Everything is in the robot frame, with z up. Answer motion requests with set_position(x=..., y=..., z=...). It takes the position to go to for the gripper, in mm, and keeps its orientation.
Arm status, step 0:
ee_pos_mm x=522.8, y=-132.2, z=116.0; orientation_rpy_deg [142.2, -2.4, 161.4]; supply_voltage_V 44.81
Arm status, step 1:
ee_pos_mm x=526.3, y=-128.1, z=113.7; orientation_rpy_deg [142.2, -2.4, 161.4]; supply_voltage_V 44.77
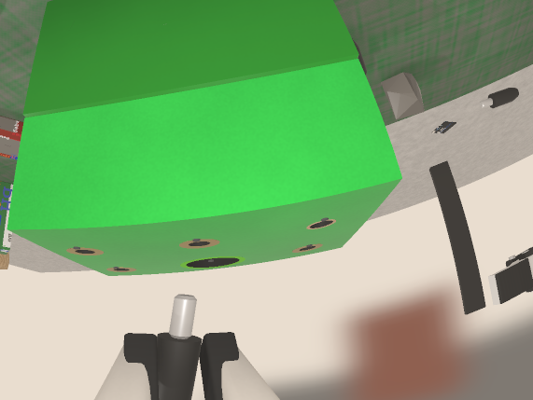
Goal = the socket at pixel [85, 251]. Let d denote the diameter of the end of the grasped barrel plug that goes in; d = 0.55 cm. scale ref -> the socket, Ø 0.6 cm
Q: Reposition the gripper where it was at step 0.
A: set_position(x=522.8, y=-132.2, z=116.0)
